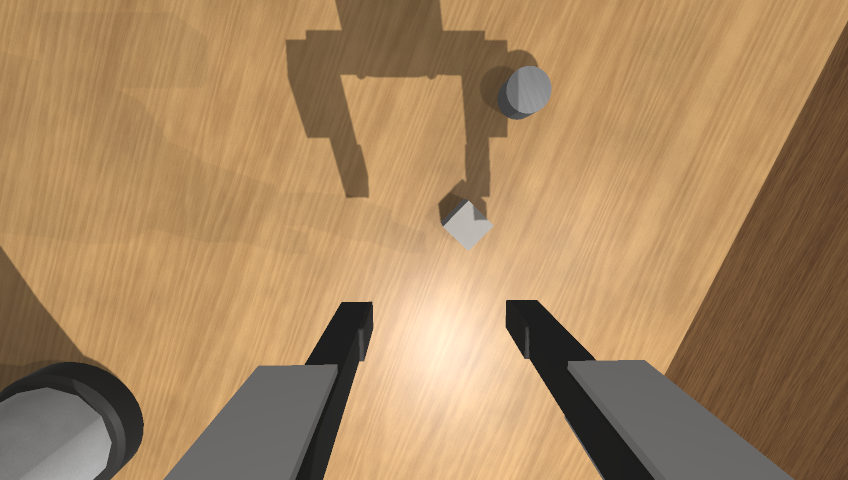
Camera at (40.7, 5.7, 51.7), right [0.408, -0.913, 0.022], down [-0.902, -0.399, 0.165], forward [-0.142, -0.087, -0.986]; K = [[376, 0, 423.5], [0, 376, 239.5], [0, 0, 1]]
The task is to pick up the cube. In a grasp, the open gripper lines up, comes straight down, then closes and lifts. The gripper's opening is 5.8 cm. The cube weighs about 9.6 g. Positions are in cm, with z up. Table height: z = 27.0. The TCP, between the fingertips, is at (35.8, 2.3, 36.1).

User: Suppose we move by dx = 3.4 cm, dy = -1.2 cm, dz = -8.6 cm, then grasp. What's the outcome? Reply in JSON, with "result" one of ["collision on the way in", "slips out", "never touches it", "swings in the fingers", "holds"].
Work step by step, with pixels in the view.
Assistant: Open fingertips: (425, 228) and (514, 227)
Their height above the table: 0.5 cm
Way in: clear.
The fingers overlap it by 1.7 cm from their tips.
Width at the pads: 3.0 cm
Once gripped, the pads press on it head-on.
Weight: about 9.6 g
Center of mass: (466, 223), 0.3 cm horizontally from the middle of where it's gripped
The pads can hold that.
Answer: {"result": "holds"}

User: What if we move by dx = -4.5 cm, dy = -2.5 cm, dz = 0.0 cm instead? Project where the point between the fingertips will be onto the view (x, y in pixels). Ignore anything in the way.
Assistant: (448, 419)

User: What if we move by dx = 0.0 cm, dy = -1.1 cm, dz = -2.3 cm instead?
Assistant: (456, 306)

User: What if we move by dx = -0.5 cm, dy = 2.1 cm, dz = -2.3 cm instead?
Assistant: (393, 288)

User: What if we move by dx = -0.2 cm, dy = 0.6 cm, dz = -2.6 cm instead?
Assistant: (423, 293)

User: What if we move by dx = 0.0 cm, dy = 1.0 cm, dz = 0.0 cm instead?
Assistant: (418, 305)

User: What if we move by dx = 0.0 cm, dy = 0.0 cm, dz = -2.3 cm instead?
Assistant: (436, 297)
